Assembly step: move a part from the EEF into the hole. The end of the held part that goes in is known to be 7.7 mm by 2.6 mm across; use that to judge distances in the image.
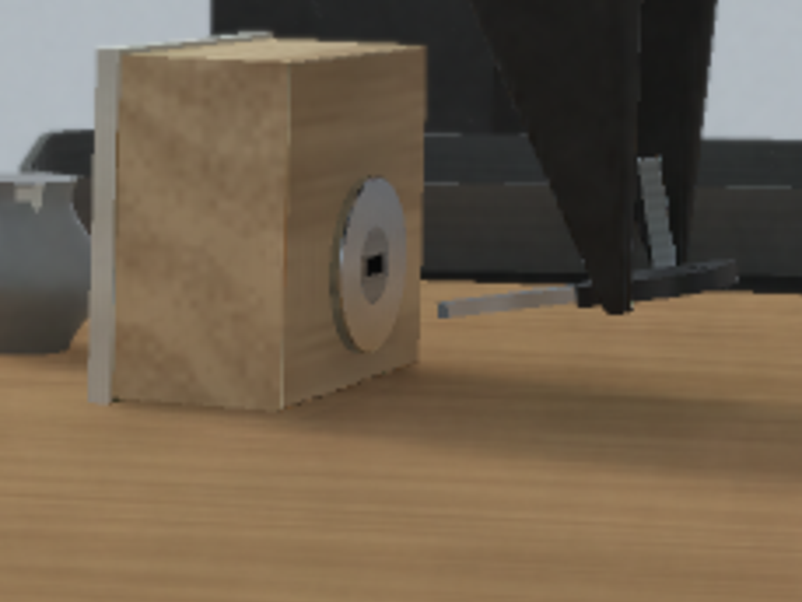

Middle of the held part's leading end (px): [440, 309]
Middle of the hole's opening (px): [374, 265]
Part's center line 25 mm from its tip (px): [571, 293]
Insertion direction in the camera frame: [-0.94, -0.02, 0.34]
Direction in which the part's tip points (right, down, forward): [-0.93, 0.16, 0.34]
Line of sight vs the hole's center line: 68.2°
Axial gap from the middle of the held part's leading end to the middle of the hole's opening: 12.6 mm
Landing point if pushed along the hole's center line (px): [374, 305]
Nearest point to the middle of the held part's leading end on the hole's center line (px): [440, 269]

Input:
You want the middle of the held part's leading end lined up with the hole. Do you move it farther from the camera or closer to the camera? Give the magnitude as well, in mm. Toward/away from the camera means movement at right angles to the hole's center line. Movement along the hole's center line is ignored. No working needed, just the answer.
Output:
1.2 mm closer

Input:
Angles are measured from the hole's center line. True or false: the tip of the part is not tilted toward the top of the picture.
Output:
True

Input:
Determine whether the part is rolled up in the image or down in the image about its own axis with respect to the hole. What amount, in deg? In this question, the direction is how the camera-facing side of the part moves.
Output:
Can't tell exactly from this view: somewhere between 22.0° up and 15.0° down. A closer look or another angle would help.
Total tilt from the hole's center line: 10.2°
